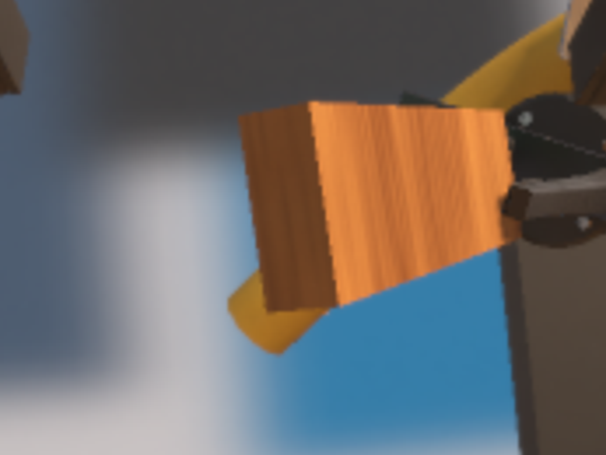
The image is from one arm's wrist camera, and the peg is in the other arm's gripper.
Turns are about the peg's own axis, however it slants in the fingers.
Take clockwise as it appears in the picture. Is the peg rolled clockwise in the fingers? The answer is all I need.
No
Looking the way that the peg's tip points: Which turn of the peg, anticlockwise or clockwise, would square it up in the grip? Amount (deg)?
27° anticlockwise
